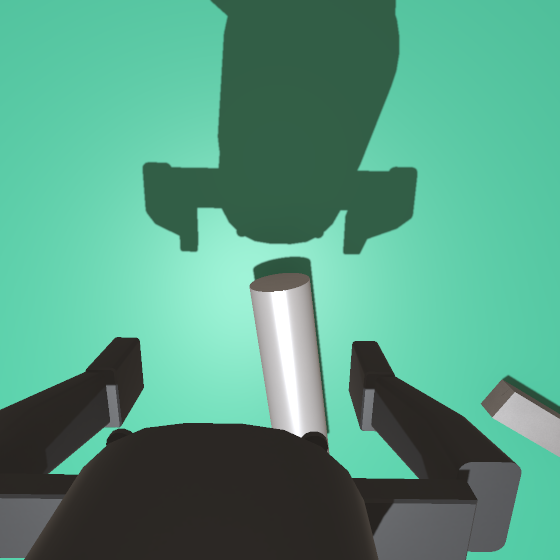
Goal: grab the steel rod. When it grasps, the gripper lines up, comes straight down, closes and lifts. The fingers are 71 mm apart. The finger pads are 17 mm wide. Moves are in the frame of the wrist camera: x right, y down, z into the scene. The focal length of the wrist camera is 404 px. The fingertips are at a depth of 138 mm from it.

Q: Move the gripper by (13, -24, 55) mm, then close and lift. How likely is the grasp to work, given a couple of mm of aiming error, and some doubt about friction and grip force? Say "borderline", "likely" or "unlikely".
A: unlikely
